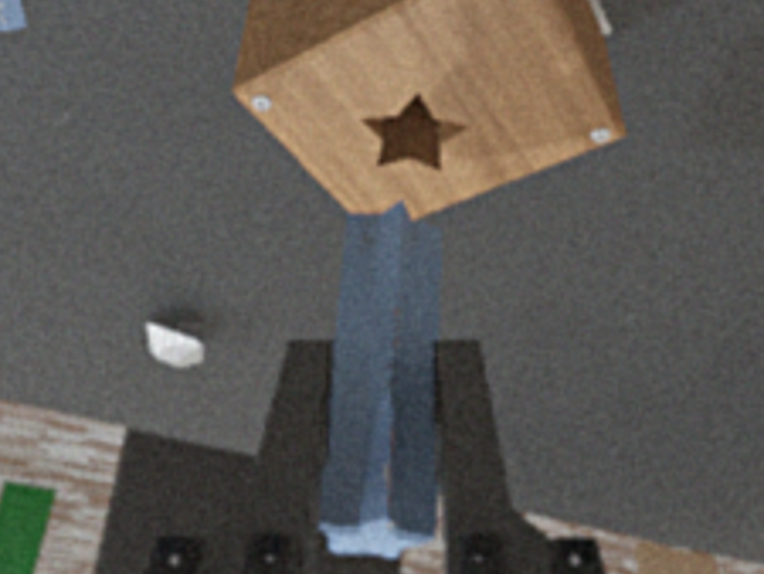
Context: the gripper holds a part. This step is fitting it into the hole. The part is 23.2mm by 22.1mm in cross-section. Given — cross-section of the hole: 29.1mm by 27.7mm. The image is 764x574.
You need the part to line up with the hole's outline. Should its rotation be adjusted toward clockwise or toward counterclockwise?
It should be adjusted toward counterclockwise.

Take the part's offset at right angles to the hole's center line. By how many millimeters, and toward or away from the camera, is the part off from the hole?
2.3 mm away from the camera.

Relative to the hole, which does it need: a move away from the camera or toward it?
toward

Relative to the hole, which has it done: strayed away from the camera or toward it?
away

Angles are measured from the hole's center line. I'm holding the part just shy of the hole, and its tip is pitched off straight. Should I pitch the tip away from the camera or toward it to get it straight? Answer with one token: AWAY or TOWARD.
AWAY

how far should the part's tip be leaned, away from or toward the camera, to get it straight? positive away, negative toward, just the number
+2°

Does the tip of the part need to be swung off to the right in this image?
No.

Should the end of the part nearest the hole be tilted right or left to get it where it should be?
left

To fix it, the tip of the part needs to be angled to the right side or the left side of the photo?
It needs to be angled to the left side.

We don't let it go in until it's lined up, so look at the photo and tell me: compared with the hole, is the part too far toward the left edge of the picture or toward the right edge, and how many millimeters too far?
Toward the left edge, 5.3 mm

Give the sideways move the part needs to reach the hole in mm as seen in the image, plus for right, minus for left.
+5.3 mm

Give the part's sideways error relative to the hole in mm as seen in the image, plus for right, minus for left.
-5.3 mm
